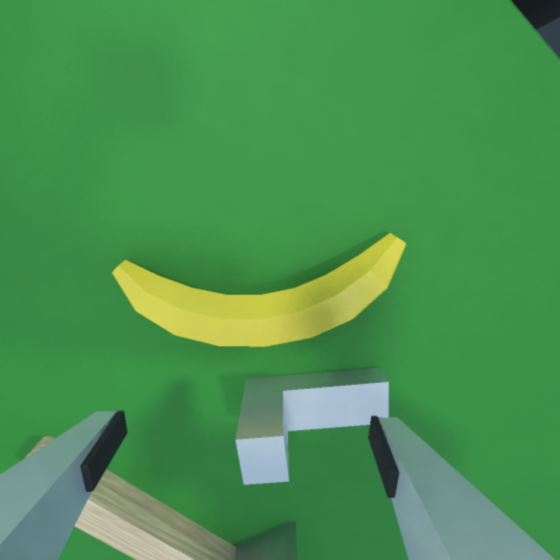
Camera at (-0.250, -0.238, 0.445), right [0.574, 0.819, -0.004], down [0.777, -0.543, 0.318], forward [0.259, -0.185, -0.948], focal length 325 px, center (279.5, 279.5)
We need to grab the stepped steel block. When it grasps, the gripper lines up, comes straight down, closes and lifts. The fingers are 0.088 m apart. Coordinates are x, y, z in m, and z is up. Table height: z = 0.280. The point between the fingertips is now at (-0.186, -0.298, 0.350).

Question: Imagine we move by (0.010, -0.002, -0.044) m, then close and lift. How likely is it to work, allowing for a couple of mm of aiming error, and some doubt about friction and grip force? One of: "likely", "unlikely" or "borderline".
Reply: unlikely
